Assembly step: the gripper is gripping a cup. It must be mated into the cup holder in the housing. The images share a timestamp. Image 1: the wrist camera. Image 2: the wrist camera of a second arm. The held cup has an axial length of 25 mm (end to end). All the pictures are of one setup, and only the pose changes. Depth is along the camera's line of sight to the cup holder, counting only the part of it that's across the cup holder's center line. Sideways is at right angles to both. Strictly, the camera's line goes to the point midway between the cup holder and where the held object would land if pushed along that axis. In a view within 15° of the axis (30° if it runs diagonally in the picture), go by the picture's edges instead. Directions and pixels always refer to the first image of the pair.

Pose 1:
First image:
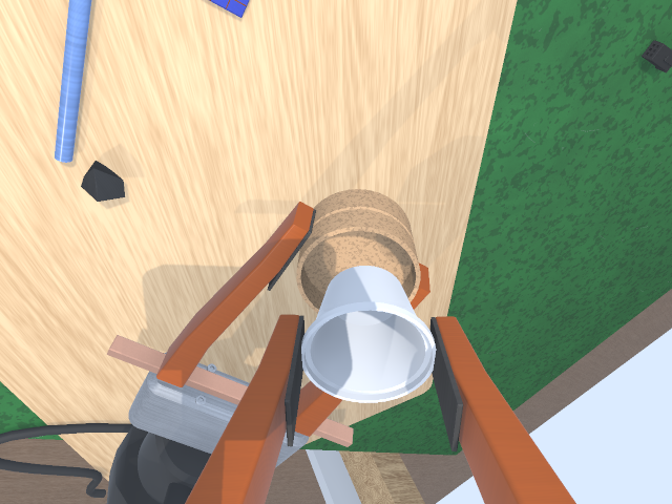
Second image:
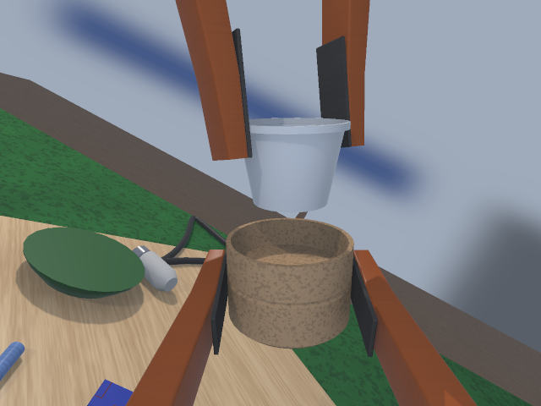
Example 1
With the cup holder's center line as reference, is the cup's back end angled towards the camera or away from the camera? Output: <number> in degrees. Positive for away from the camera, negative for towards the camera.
0

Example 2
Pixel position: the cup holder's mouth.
(357, 279)

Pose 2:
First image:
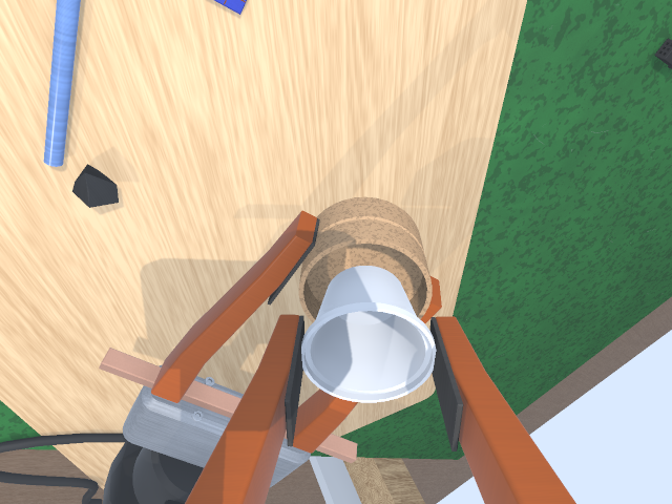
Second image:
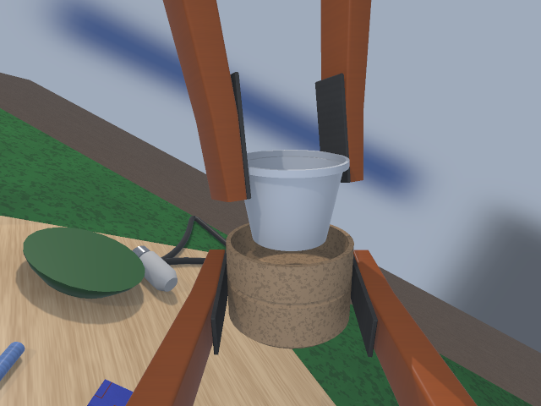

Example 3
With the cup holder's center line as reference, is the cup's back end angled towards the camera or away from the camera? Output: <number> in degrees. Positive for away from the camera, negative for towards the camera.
0

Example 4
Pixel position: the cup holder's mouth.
(364, 294)

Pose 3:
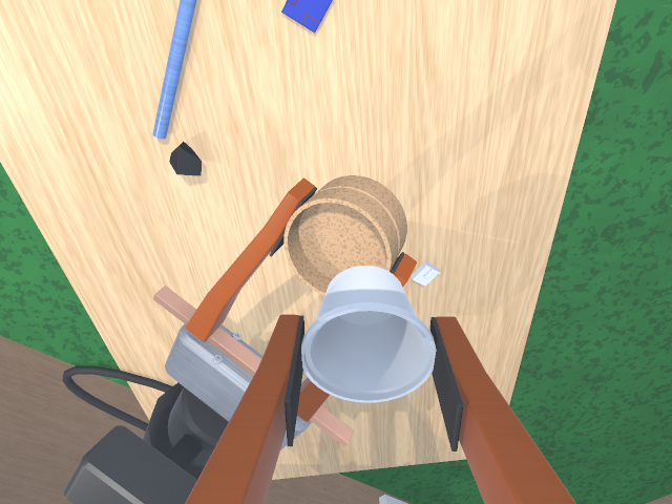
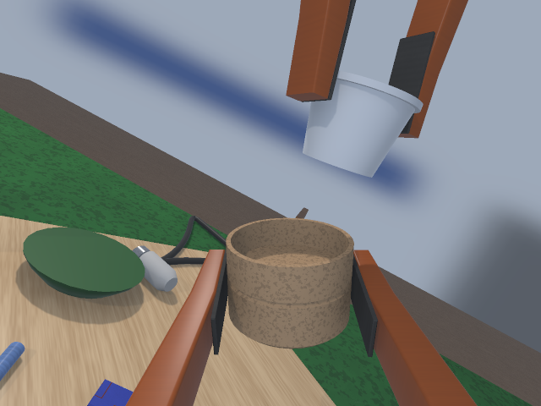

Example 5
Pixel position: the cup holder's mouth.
(335, 252)

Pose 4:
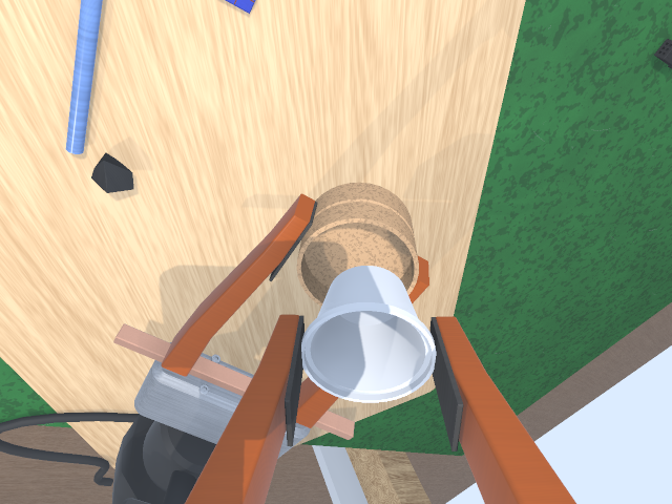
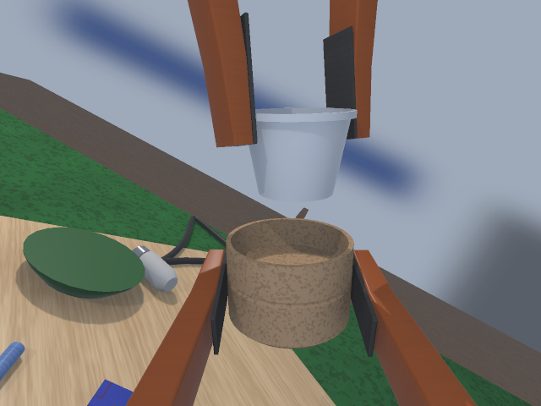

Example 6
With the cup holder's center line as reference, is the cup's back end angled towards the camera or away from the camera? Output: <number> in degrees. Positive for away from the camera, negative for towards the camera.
0

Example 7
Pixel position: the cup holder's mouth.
(357, 271)
